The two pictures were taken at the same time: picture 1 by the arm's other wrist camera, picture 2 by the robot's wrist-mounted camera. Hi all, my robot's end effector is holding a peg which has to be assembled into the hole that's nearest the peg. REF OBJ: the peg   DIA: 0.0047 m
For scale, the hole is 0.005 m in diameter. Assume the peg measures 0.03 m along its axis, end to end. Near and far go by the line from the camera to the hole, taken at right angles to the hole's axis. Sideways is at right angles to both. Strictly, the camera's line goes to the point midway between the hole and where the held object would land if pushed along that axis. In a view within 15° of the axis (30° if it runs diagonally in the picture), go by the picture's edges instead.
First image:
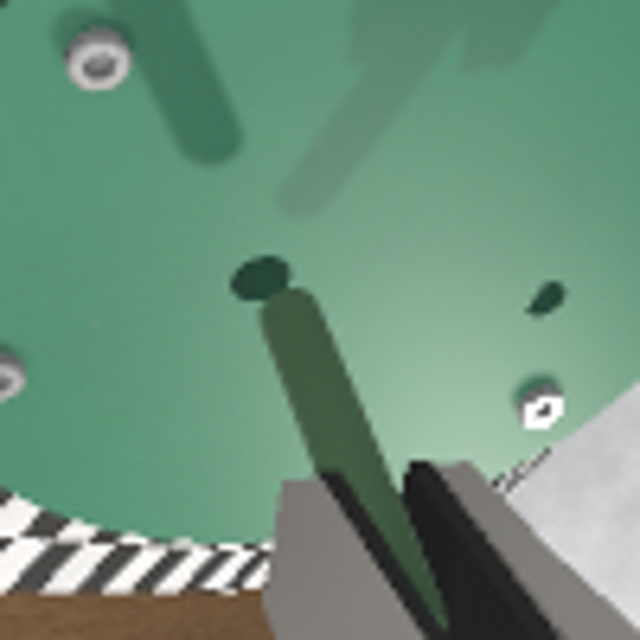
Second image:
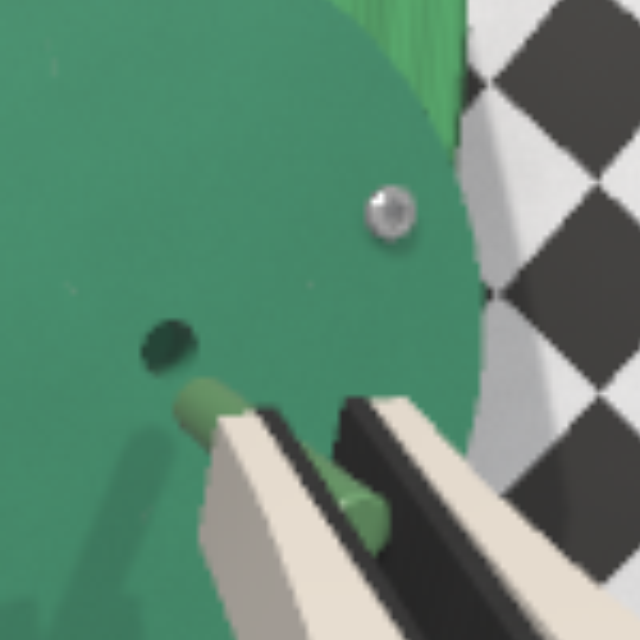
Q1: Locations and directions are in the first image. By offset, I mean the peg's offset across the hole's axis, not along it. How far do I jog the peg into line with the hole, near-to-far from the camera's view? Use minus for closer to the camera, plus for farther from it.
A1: +3.1 mm
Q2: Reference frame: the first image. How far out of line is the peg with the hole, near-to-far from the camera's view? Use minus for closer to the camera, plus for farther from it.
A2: -3.1 mm
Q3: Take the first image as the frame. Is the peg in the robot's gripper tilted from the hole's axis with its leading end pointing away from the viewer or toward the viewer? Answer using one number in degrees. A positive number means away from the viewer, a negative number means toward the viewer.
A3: 1.7
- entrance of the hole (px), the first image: [261, 279]
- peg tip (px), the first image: [286, 309]
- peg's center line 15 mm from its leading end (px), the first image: [346, 459]
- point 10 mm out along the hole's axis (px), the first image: [290, 373]
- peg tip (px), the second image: [200, 405]
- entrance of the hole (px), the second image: [170, 350]
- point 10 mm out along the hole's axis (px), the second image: [215, 372]
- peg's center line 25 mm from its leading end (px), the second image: [328, 507]
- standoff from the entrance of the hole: 6.5 mm
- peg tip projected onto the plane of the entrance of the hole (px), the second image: [171, 388]
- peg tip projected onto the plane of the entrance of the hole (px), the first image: [267, 248]
